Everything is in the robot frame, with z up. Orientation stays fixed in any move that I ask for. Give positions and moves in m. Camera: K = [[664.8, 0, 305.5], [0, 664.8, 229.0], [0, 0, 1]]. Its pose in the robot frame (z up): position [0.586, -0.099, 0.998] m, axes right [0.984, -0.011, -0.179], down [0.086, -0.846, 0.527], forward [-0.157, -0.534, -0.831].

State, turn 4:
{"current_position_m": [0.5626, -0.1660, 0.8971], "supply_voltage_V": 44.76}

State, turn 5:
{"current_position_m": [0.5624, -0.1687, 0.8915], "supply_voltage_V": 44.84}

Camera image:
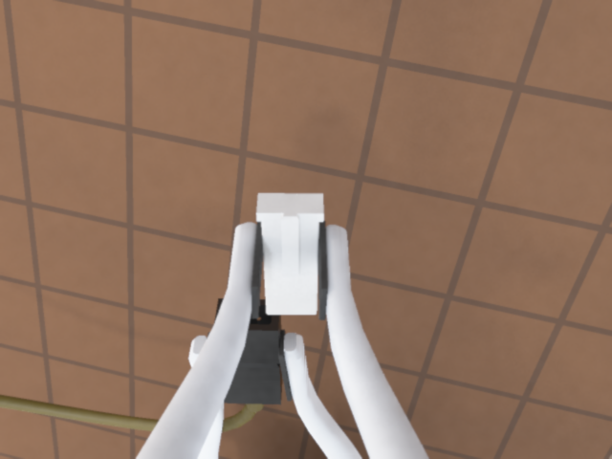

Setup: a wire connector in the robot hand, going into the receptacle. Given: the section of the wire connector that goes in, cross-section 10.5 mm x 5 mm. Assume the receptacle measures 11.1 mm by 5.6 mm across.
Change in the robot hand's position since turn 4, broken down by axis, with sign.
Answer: [-0.0002, -0.0027, -0.0056]

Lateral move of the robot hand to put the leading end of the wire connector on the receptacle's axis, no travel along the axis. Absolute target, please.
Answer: [0.5514, -0.1674, 0.8879]

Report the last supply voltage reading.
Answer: 44.84 V
